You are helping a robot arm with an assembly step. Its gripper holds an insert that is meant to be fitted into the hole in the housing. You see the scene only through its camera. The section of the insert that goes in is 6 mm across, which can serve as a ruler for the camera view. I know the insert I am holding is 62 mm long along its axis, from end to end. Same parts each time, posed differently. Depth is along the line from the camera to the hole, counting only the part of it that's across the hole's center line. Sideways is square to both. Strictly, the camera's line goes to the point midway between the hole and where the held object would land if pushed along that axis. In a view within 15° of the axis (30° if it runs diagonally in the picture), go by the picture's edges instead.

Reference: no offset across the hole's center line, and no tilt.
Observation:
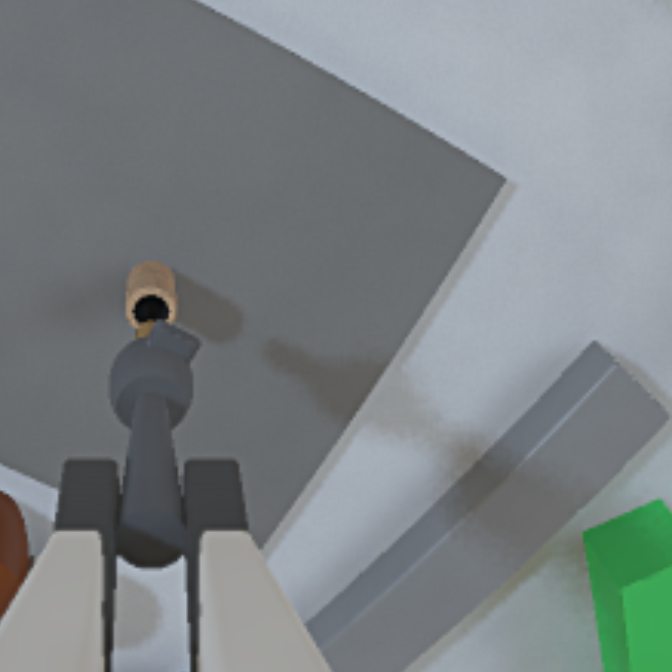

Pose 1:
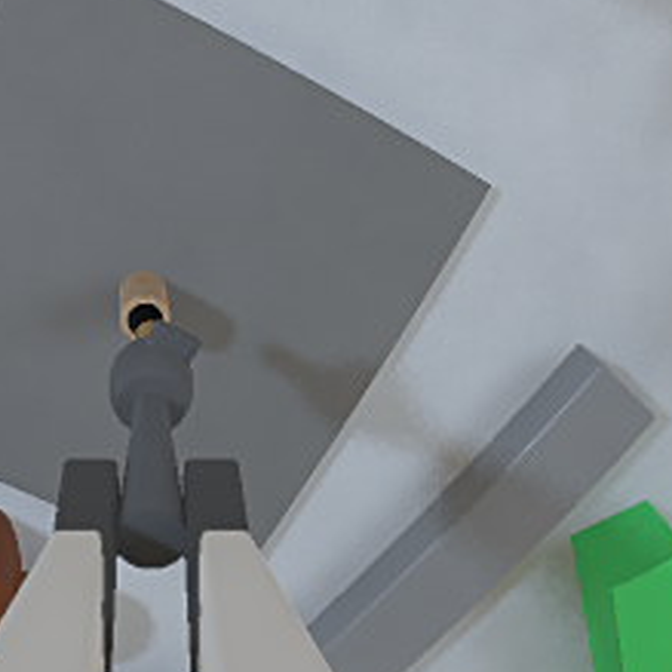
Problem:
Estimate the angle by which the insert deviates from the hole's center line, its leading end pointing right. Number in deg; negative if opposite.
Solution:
2
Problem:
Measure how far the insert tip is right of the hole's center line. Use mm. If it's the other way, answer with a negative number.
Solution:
0.8
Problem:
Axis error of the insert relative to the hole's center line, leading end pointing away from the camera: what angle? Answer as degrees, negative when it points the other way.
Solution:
-2
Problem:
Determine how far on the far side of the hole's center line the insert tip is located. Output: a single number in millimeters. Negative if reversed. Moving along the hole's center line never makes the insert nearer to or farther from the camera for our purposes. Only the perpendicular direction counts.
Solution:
-1.5
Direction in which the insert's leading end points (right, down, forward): [0.00, -0.36, 0.93]

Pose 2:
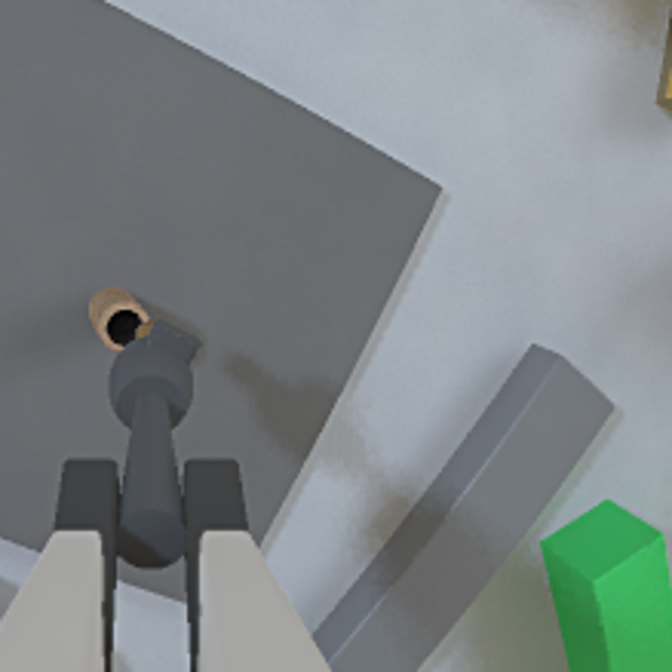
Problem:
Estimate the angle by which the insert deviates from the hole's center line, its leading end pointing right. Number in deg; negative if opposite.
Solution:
11
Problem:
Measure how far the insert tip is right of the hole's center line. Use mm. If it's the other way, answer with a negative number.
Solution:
3.5
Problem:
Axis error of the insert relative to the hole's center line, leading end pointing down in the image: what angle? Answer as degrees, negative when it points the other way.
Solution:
-10
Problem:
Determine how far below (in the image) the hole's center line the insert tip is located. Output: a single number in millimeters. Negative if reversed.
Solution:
-0.2
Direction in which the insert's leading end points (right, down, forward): [0.00, -0.36, 0.93]

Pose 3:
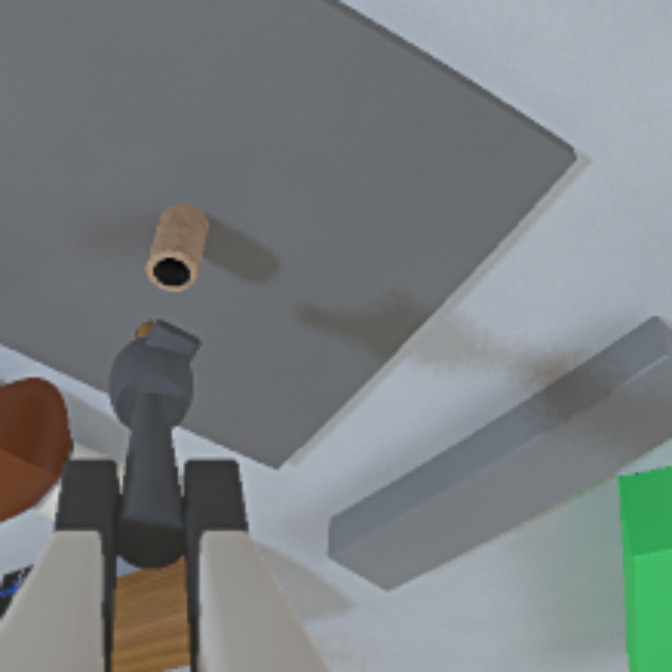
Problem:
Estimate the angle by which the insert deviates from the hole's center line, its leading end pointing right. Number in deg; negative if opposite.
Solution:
-6
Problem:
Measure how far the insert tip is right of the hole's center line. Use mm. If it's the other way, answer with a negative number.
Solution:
-0.9
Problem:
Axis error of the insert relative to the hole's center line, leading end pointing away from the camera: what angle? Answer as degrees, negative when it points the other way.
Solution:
21
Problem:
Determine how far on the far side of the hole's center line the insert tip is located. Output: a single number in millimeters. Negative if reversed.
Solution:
4.8
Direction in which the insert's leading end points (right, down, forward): [0.00, -0.36, 0.93]

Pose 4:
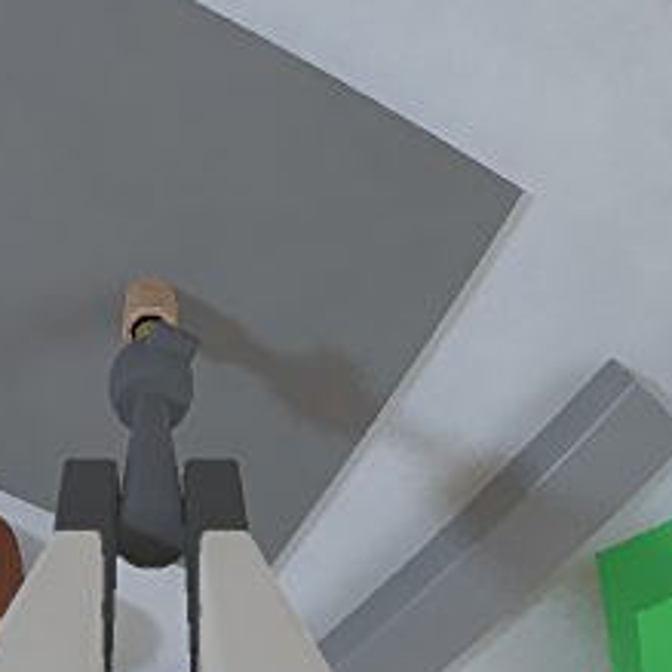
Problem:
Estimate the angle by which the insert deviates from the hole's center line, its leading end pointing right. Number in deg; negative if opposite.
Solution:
0
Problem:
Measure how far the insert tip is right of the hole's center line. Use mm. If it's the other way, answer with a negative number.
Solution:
0.1
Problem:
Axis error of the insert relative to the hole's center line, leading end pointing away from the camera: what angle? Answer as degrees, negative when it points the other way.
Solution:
0
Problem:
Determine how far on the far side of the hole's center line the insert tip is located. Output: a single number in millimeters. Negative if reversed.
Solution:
0.1
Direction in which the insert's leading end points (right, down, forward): [0.00, -0.36, 0.93]

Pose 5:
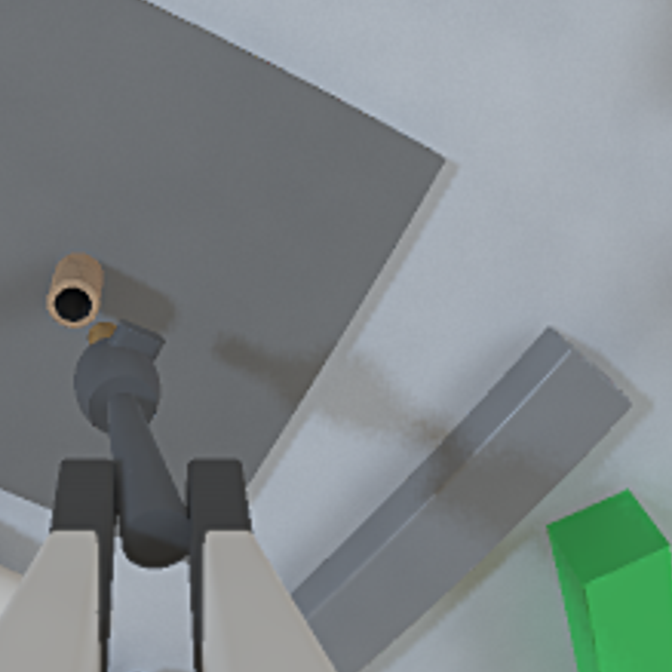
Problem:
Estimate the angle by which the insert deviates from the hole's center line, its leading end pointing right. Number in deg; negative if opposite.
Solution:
-9
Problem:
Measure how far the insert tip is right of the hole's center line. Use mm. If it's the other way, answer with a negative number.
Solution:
6.5
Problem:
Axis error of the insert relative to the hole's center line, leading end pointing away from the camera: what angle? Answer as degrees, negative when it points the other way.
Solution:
2
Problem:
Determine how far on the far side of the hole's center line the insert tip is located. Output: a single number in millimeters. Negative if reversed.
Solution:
1.7
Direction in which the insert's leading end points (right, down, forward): [-0.15, -0.36, 0.92]

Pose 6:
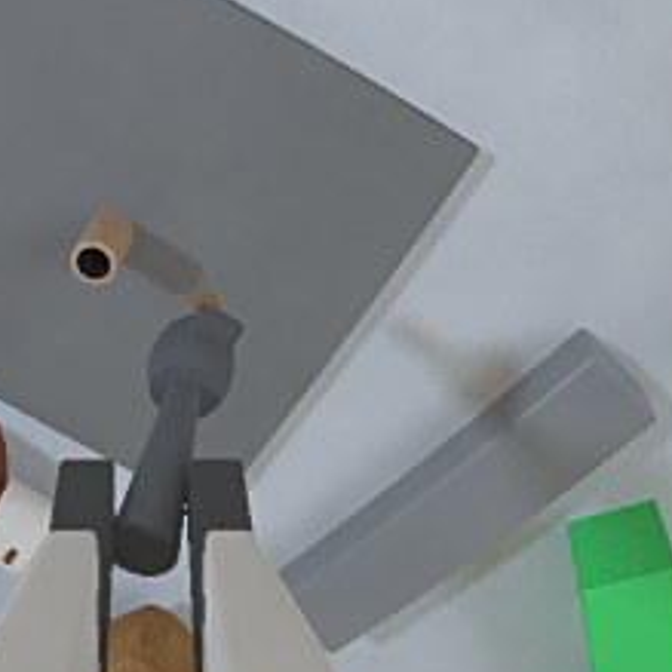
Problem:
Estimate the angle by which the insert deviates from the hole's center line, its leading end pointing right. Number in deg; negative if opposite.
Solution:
-1
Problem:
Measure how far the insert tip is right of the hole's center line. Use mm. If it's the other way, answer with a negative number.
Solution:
22.6
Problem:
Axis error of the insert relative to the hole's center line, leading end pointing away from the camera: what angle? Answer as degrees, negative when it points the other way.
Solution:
-1
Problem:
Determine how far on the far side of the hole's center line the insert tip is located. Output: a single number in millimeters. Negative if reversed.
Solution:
-10.8
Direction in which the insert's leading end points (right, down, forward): [0.18, -0.47, 0.86]

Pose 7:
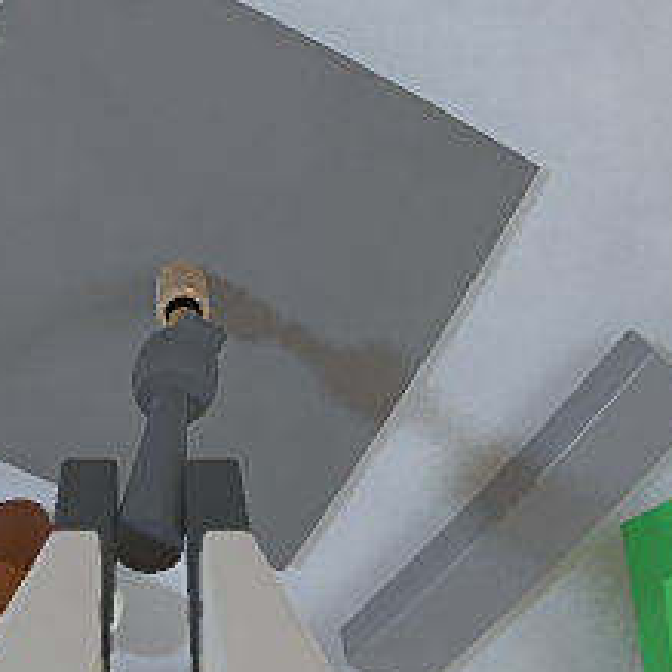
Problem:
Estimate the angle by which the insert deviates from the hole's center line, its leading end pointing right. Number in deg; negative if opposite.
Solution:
6
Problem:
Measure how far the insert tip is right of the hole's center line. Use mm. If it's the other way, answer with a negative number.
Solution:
0.1
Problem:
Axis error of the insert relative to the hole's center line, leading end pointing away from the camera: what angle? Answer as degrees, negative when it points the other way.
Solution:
-3
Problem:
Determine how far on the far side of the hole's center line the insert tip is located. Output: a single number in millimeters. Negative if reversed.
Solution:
-1.2
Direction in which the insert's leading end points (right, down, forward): [0.11, -0.42, 0.90]
